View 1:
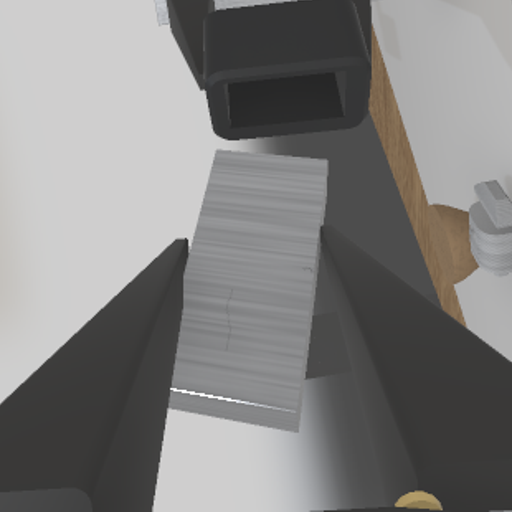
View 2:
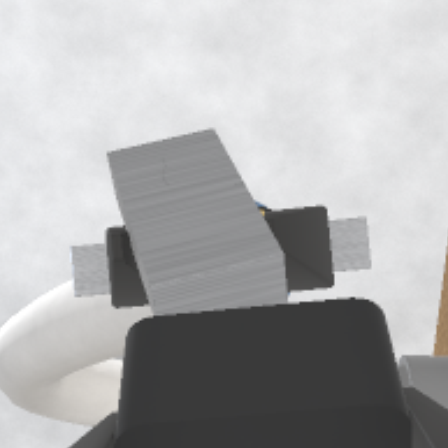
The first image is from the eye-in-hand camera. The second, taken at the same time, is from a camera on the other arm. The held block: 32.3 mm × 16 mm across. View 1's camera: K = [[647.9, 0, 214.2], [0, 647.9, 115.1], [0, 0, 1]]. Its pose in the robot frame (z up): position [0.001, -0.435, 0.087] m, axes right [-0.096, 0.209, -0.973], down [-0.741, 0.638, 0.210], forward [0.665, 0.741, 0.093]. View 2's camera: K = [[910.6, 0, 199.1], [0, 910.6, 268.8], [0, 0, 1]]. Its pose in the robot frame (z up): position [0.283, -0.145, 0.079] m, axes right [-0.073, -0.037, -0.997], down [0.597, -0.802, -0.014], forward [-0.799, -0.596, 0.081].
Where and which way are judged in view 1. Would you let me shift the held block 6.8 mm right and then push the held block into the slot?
No. Tilt the held block's rear end 14° right, pivoting on its leading end. Then make that move, and slide it straight in.

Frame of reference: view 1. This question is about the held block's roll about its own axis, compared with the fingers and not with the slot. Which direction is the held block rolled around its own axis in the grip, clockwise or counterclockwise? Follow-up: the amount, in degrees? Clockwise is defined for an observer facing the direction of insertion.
0°
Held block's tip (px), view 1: [272, 170]
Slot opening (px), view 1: [285, 101]
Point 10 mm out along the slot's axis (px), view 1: [289, 124]
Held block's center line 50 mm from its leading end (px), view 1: [242, 332]
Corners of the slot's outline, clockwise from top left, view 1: [223, 83], [346, 70], [344, 116], [230, 128]
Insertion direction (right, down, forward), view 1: [-0.03, -0.75, 0.66]
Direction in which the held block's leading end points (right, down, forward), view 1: [0.21, -0.76, 0.62]
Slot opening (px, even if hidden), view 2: [254, 372]
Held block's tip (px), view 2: [221, 297]
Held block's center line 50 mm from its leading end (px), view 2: [177, 194]
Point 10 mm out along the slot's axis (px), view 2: [252, 341]
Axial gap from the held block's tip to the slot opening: 27.1 mm
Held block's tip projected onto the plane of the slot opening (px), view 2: [223, 376]
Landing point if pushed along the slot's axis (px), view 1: [264, 102]

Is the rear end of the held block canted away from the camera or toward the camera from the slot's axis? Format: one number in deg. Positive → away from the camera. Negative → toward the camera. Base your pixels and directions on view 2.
1
